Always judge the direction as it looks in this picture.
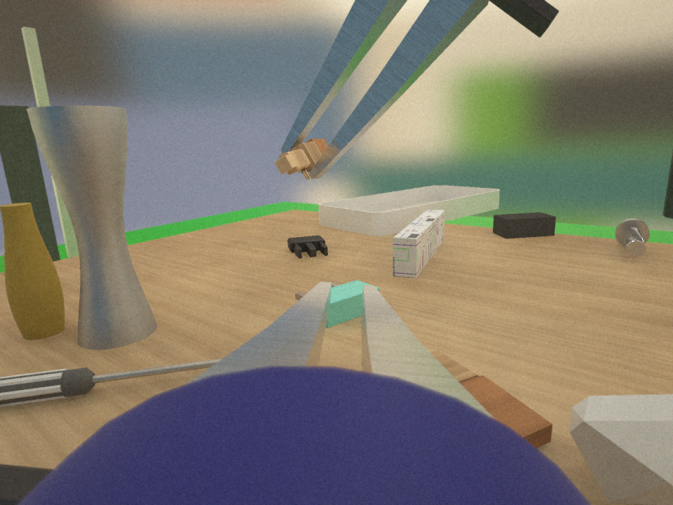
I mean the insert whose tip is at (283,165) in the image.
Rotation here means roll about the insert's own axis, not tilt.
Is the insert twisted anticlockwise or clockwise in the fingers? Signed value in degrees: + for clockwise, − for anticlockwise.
23.6
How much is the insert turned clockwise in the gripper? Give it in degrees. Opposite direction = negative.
23.6
